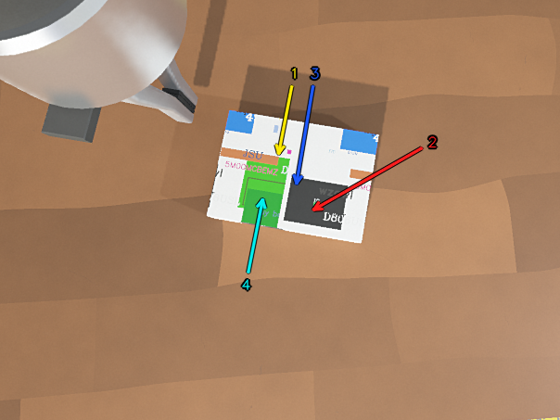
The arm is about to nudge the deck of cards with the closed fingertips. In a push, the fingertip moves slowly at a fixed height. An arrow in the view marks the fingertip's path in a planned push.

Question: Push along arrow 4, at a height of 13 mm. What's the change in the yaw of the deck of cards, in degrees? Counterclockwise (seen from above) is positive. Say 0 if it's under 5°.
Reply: -14
